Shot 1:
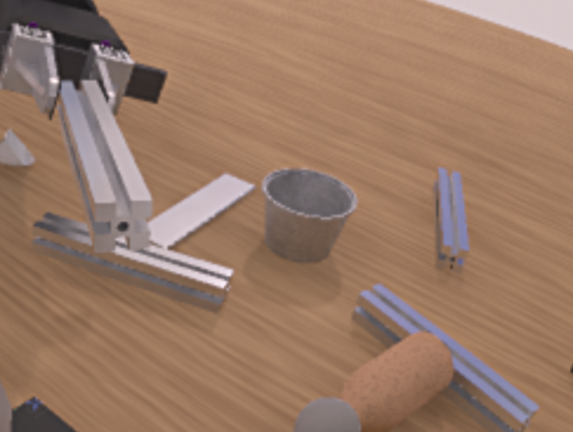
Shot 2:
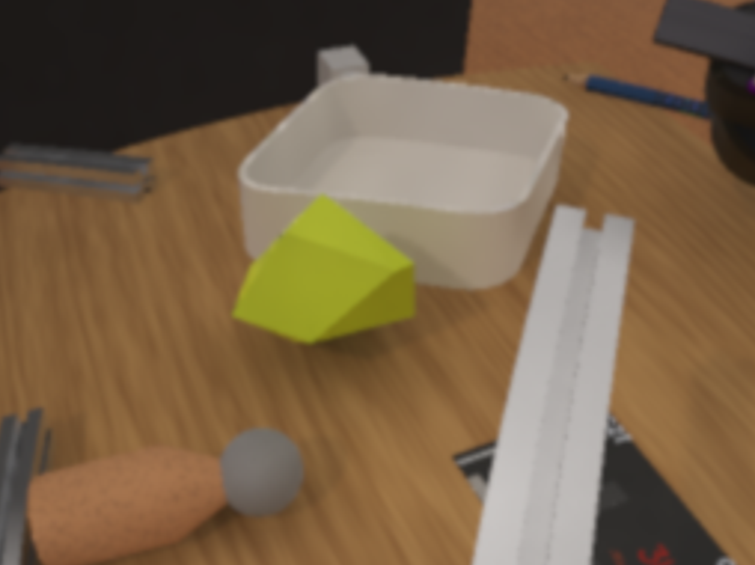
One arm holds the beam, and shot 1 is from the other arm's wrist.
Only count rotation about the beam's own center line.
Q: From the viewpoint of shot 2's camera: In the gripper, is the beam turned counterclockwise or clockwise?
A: Clockwise
